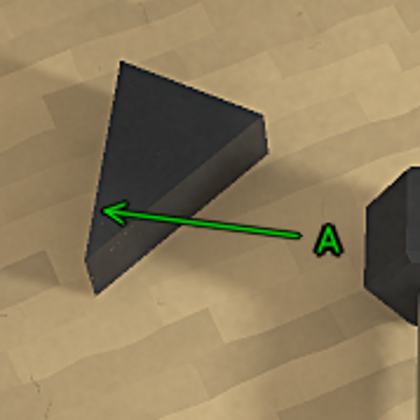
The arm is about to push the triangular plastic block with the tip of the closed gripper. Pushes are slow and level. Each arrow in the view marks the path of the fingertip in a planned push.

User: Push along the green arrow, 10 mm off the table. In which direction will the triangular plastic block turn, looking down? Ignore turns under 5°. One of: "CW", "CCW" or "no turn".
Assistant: CW
